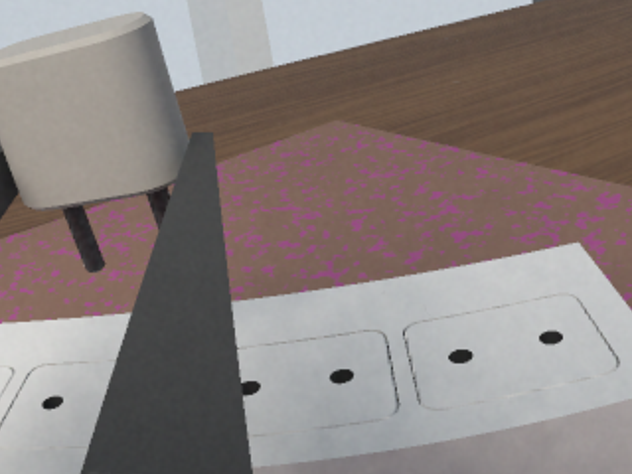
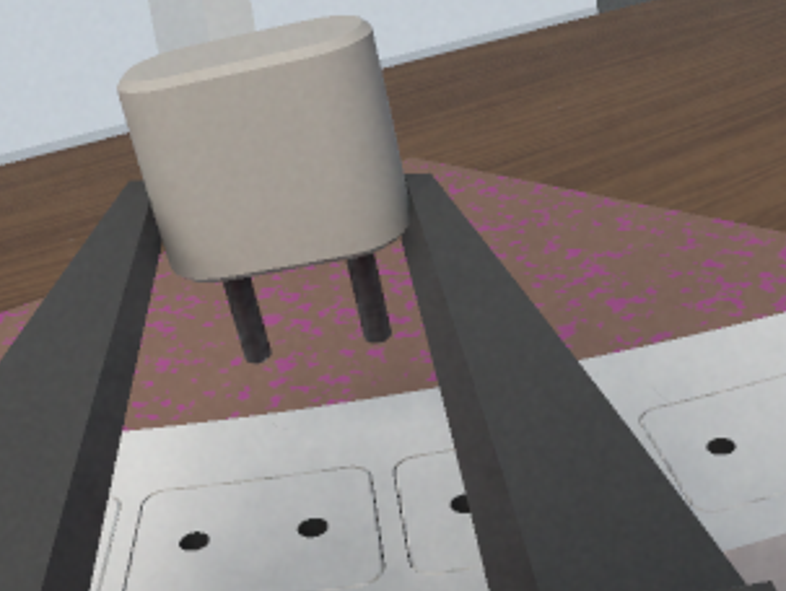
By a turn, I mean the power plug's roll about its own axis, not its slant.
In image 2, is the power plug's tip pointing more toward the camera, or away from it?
Away

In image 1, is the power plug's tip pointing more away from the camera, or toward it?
Away

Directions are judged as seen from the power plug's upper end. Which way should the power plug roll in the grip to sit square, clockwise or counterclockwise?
Counterclockwise
